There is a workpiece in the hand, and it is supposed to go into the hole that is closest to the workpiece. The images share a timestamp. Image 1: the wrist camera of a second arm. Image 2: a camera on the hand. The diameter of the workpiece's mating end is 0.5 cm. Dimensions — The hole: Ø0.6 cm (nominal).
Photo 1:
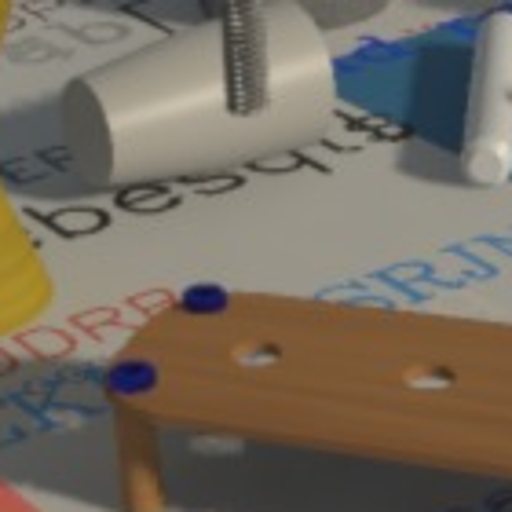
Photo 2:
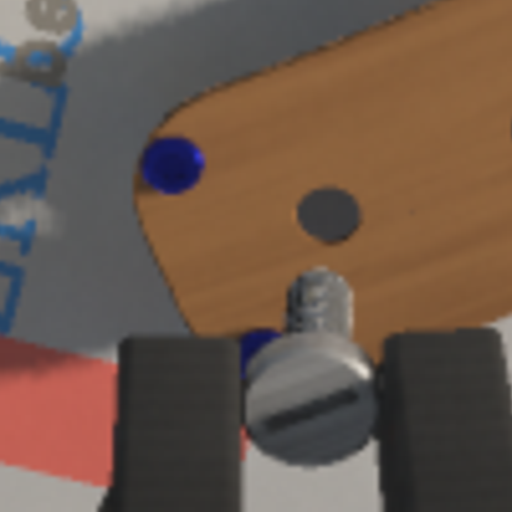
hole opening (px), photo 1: (256, 352)
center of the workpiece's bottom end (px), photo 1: (247, 108)
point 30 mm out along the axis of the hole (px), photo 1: (244, 99)
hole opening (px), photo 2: (328, 216)
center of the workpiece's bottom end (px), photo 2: (318, 295)
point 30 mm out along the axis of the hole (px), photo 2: (322, 307)
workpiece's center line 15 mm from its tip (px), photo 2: (314, 353)
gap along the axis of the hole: 28.7 mm
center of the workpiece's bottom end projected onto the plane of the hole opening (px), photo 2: (324, 209)
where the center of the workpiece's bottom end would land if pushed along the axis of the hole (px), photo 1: (258, 350)
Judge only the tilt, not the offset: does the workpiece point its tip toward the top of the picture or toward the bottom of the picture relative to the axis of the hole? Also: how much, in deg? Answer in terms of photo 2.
0.5° up
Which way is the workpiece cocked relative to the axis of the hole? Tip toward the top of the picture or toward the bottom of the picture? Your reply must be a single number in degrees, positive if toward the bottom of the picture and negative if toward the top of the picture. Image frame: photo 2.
-0.5
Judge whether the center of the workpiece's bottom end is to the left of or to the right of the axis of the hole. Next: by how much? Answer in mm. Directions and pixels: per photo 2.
0.3 mm left
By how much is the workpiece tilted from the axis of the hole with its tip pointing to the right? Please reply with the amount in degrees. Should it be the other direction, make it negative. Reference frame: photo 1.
0.4
